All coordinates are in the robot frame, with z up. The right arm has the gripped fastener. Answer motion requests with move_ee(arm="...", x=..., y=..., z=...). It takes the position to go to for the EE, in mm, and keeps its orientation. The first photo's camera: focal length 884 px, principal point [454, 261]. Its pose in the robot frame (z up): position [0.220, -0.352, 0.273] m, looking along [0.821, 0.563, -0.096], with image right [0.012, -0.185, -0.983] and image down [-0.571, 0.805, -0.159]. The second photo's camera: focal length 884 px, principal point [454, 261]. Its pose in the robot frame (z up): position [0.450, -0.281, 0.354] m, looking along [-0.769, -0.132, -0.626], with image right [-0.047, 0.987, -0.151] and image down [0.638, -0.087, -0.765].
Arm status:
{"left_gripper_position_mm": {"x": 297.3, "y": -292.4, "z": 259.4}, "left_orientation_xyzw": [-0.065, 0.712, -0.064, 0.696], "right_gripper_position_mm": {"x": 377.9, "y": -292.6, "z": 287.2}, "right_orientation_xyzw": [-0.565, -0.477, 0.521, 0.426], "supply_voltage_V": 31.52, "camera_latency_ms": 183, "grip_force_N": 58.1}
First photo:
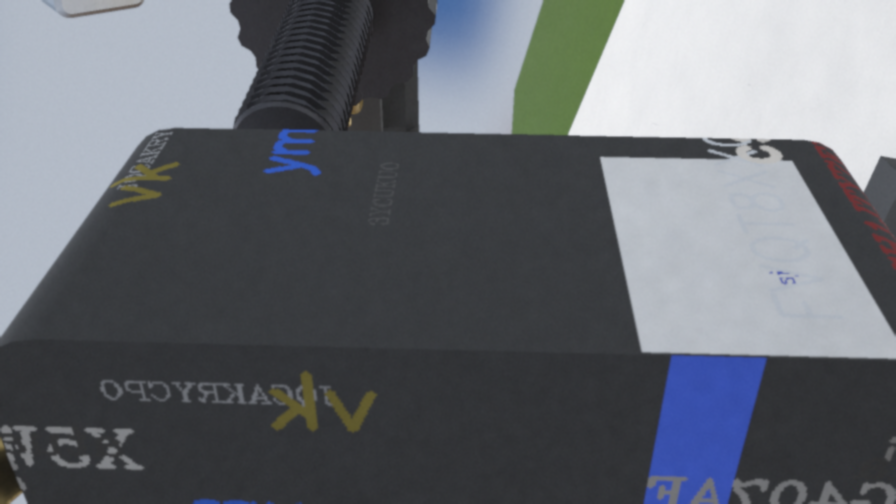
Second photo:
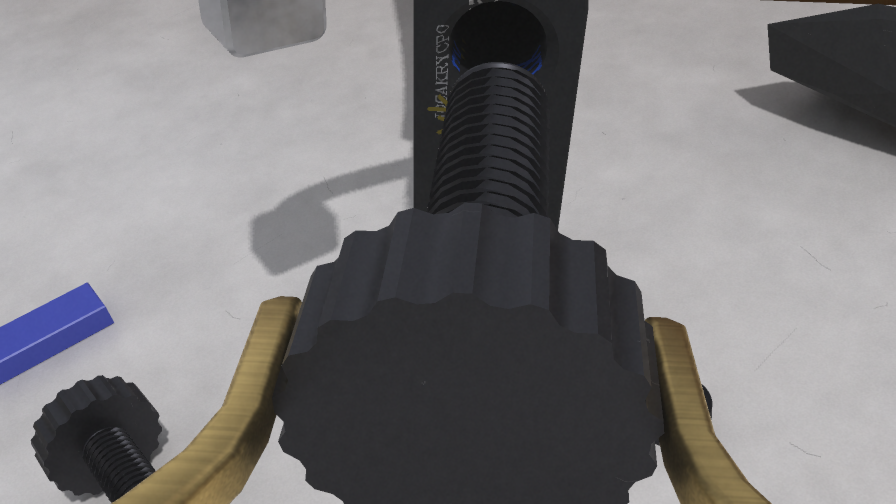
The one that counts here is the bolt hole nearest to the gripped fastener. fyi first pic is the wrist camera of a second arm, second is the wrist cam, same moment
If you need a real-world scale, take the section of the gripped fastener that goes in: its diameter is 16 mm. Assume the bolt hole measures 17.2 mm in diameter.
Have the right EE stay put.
move_ee(arm="right", x=377.9, y=-292.6, z=287.2)
